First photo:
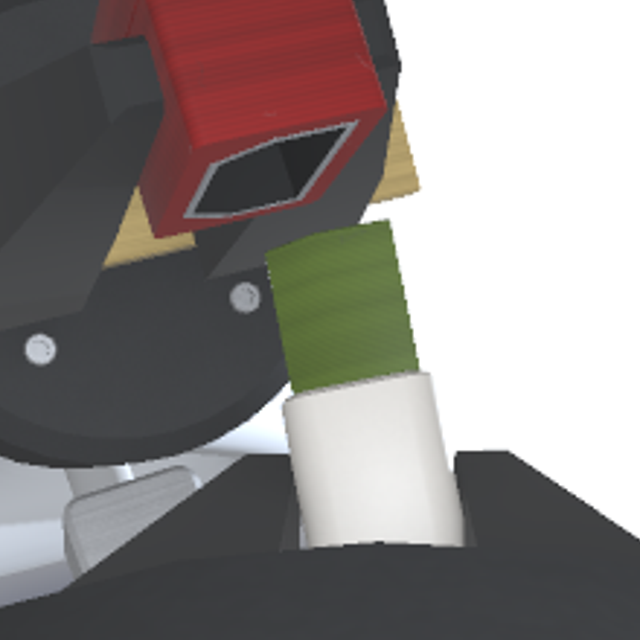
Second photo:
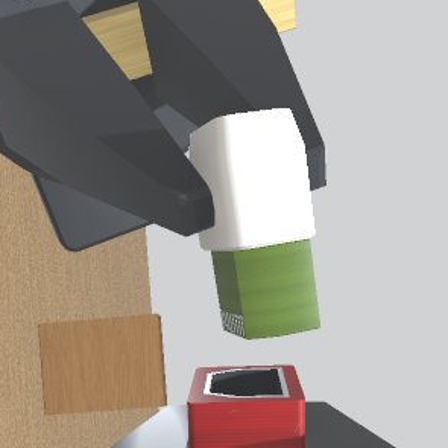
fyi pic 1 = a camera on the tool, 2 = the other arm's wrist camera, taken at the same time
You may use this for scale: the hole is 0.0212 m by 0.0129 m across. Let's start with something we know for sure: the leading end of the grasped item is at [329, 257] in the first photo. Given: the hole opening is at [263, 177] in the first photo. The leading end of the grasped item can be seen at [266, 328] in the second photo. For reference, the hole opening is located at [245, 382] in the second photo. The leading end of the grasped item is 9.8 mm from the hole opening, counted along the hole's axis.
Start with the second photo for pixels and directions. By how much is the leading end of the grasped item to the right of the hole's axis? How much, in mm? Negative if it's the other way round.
+4
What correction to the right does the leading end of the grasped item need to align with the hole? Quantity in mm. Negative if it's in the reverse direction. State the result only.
-4
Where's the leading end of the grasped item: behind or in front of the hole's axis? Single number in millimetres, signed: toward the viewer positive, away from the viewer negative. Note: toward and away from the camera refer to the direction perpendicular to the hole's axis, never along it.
0
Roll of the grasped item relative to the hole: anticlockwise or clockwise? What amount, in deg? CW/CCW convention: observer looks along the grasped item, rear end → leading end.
Anticlockwise, 17°
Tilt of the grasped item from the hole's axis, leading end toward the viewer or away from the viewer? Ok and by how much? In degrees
0°
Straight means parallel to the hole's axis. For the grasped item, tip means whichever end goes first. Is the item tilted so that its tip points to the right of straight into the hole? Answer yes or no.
yes
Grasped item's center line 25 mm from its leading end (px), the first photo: [375, 491]
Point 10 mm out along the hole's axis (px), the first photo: [292, 268]
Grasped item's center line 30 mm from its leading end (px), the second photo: [242, 157]
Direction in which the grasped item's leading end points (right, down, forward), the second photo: [0.15, 0.96, 0.25]
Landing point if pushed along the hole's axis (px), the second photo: [267, 381]
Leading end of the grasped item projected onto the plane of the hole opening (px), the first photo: [300, 168]
